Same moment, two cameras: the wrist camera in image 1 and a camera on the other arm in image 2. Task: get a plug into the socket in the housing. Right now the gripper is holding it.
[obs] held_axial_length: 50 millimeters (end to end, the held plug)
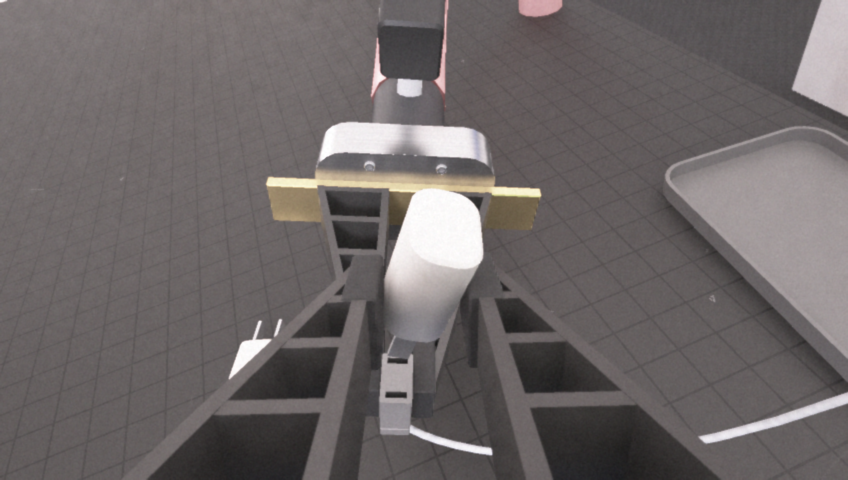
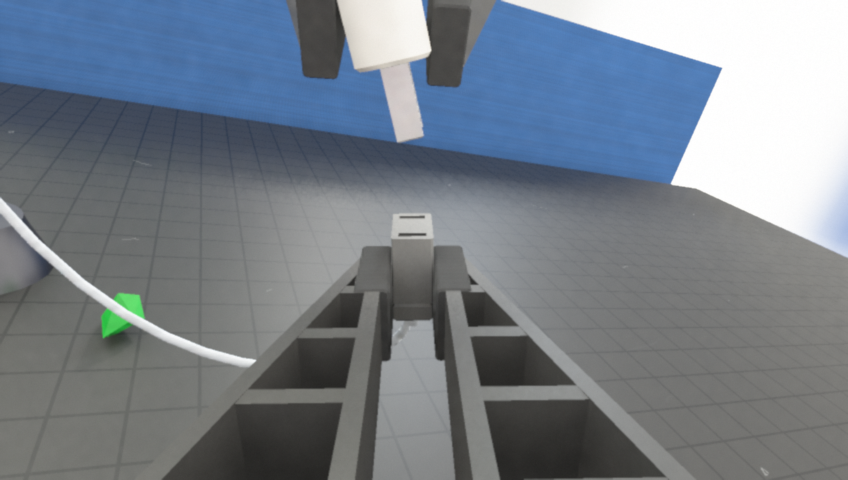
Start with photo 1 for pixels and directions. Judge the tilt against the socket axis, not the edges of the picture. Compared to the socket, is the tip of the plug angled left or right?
Left.
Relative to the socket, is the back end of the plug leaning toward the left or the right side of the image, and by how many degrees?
Toward the right side, 12 degrees
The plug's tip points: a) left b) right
a
